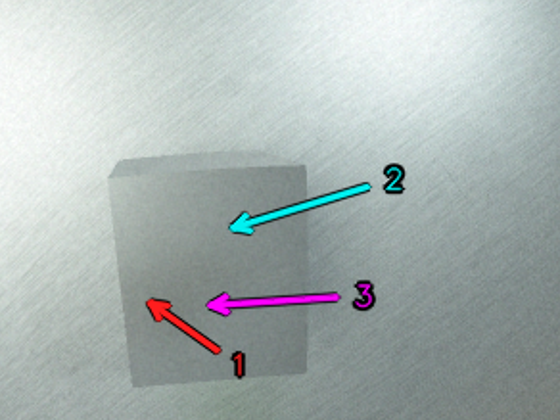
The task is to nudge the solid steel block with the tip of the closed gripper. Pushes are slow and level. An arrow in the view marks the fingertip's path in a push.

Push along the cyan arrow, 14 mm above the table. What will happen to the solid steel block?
It slides along with almost no turn.
